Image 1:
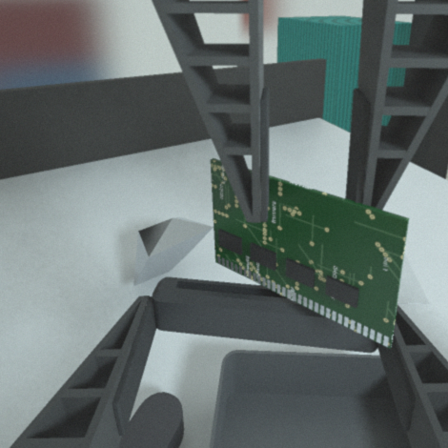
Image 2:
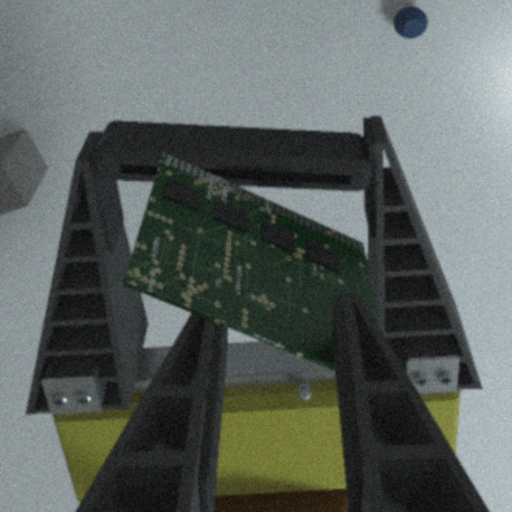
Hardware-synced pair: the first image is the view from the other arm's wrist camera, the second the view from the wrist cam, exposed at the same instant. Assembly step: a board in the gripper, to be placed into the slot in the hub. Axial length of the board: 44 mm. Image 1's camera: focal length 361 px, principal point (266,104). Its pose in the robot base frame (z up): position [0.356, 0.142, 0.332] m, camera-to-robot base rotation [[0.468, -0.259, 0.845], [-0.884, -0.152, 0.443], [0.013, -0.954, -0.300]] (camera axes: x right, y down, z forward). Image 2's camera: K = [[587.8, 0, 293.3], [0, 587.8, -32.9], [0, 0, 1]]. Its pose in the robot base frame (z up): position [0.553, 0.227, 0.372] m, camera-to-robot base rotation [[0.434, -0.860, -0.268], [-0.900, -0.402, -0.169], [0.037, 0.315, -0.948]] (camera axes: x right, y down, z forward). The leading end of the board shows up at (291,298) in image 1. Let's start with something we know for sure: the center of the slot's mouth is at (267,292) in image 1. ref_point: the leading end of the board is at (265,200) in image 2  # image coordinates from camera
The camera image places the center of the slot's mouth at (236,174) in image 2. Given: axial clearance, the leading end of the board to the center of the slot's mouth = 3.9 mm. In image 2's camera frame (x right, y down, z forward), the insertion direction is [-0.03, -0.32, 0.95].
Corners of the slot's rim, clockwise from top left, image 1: (178,280), (362,297), (364,305), (175,287)
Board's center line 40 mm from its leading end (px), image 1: (294,194)
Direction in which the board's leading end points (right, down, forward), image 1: [0.00, 0.95, 0.30]
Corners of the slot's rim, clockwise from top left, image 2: (119,164), (351,175), (350,184), (119,173)
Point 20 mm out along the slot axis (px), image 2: (231,225)
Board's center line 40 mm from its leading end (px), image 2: (262,324)
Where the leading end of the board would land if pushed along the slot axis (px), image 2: (266,191)
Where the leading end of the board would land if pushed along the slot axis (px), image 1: (291,307)
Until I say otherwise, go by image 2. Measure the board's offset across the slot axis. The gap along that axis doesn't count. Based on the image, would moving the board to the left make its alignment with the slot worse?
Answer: No
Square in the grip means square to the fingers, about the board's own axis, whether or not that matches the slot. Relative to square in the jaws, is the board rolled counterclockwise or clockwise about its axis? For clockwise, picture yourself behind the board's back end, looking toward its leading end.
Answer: Clockwise
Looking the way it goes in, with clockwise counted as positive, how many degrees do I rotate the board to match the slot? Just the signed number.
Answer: -26
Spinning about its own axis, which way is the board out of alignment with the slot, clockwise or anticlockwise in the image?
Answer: It's out clockwise.
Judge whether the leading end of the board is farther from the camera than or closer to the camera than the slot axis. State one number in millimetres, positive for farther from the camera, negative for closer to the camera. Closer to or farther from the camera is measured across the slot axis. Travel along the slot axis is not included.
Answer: 5.3
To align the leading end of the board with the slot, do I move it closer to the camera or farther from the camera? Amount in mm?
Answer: Closer, 5.3 mm
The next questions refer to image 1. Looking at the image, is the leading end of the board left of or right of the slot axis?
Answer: Right
